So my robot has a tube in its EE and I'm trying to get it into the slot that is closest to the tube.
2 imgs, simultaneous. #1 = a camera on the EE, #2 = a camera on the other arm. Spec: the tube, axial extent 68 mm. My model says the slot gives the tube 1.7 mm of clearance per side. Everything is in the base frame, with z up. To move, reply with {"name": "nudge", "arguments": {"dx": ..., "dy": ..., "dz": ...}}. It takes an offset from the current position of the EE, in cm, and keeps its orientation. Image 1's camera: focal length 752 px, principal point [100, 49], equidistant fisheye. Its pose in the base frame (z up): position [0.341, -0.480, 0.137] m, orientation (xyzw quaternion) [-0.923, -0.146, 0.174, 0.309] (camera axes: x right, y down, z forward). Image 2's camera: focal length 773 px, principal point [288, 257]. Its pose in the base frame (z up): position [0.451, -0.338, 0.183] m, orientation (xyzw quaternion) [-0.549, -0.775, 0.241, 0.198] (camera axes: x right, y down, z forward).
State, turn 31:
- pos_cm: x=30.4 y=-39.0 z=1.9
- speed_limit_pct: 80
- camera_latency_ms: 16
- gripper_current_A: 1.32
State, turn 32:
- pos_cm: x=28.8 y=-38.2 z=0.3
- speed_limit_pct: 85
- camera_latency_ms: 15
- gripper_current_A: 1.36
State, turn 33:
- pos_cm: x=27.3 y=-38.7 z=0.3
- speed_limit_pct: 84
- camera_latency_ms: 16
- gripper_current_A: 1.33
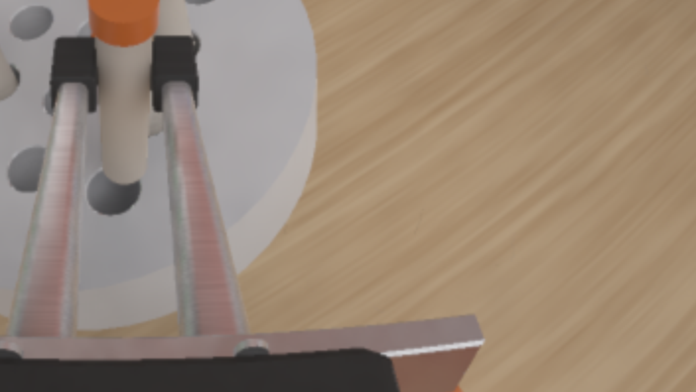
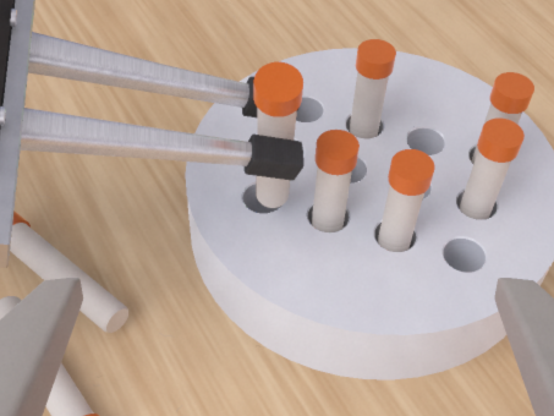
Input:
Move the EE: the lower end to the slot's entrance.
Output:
{"name": "nudge", "arguments": {"dx": -0.3, "dy": -0.5, "dz": -0.7}}
